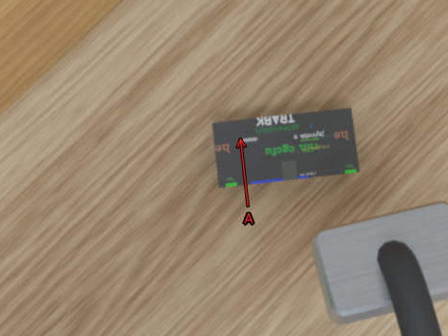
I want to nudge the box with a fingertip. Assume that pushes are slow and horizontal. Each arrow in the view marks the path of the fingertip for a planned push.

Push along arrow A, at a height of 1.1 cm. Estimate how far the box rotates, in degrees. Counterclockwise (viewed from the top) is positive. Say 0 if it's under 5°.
-38
